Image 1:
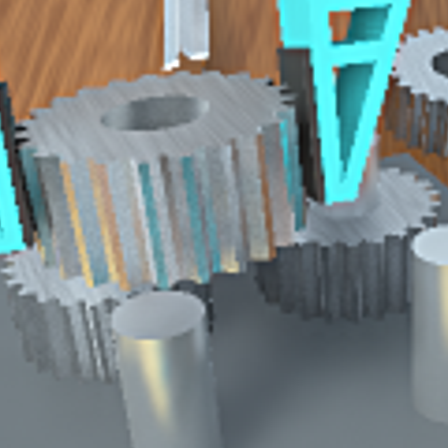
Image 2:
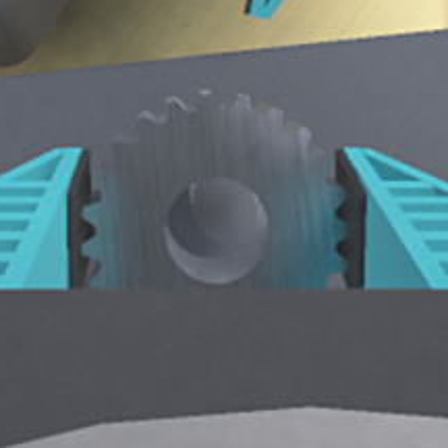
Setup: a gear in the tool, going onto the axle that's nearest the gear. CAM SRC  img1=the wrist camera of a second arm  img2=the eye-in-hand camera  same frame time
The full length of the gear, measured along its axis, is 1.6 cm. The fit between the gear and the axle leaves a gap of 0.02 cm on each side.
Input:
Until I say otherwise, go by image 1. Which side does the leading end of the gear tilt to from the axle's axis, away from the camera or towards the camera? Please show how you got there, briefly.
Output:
Leading end at (174, 228)
10 mm back along its center line: (162, 159)
If it were straight, that would be at (164, 161)
The difference has a component of 1.6 px away from the camera
At about 2.92 px/mm, that's 1.6 / 2.92 = 0.5 mm
Its tail end leans asin(0.5 / 10) = 3° that way, so its leading end points towards the camera
So: Towards
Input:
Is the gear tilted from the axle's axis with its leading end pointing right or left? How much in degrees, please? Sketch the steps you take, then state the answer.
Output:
Leading end at (174, 228)
10 mm back along its center line: (162, 159)
If it were straight, that would be at (164, 161)
The difference has a component of 1.4 px left
At about 7.47 px/mm, that's 1.4 / 7.47 = 0.2 mm
Its tail end leans asin(0.2 / 10) = 1° that way, so its leading end points right
So: 1° right
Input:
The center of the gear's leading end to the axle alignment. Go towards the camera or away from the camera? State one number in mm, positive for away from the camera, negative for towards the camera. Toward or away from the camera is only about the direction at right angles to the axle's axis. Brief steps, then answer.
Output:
Leading end at (174, 228), axle at (157, 314)
Gap along the axis ≈ 12.9 mm
Pushed straight on, it lands at (185, 308)
Its miss has a component of 2.0 px away from the camera
Scale that way ≈ 3.44 px/mm
Offset = 2.0 / 3.44 = 0.6 mm
So: -0.6
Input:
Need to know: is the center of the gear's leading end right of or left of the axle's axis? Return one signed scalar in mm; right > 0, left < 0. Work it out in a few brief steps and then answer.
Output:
Leading end at (174, 228), axle at (157, 314)
Gap along the axis ≈ 12.9 mm
Pushed straight on, it lands at (185, 308)
Its miss has a component of 28.5 px right
Scale that way ≈ 6.89 px/mm
Offset = 28.5 / 6.89 = 4.1 mm
So: +4.1
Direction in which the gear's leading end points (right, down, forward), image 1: [0.09, 0.84, 0.54]
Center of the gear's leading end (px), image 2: (211, 211)
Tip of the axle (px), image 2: (232, 202)
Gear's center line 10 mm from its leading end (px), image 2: (214, 222)
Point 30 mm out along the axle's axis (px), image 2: (245, 222)
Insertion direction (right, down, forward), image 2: [-0.01, 0.12, 0.99]
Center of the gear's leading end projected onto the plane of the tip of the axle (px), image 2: (208, 204)
